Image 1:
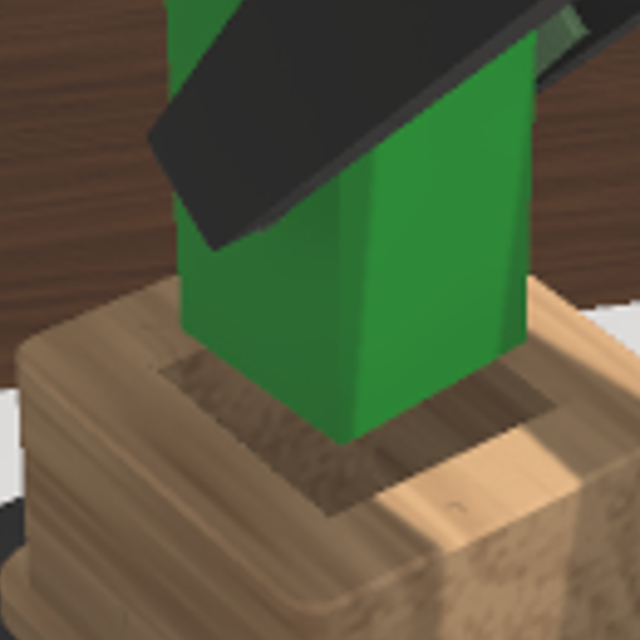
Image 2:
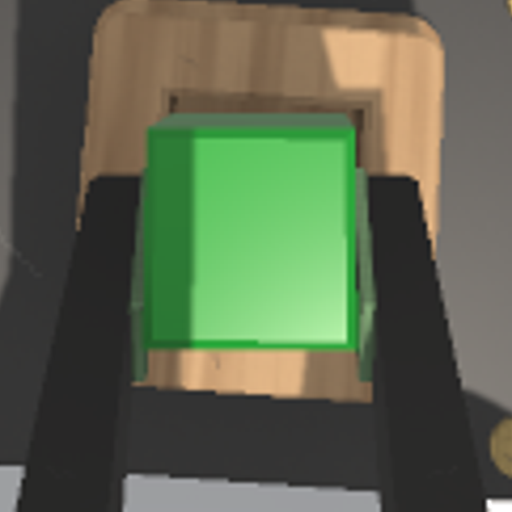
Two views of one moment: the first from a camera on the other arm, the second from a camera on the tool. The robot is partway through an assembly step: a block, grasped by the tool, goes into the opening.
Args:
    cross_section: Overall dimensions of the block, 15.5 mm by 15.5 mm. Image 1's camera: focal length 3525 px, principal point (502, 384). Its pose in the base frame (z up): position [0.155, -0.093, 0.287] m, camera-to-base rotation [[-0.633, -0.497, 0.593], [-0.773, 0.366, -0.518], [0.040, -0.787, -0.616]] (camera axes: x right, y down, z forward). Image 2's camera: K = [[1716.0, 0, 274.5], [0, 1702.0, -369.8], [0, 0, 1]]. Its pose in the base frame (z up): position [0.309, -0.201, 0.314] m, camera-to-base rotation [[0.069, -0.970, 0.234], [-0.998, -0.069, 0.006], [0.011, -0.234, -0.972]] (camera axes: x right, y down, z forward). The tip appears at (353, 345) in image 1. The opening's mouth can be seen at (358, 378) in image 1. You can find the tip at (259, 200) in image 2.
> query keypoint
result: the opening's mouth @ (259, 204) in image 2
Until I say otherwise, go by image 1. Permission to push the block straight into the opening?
No. Twist the block 4 degrees clockwise, as seen from its tail end. Then slide it straight in.

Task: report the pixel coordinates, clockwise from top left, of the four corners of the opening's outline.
(158, 359), (383, 260), (559, 397), (330, 507)

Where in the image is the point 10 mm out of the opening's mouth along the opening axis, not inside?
(361, 252)

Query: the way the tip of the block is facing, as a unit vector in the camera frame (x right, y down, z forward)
[-0.02, 0.78, 0.63]

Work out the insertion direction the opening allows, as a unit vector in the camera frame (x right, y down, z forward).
[-0.04, 0.79, 0.62]

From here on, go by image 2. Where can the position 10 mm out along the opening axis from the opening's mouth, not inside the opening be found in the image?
(260, 214)

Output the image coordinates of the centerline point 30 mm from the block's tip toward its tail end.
(250, 236)

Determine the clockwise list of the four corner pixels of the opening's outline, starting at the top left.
(169, 95), (364, 109), (353, 316), (152, 301)

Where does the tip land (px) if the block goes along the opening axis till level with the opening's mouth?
(259, 198)

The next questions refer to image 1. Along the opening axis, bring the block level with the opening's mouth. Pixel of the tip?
(352, 374)

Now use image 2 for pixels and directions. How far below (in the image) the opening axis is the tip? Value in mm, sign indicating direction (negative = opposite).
-0.5
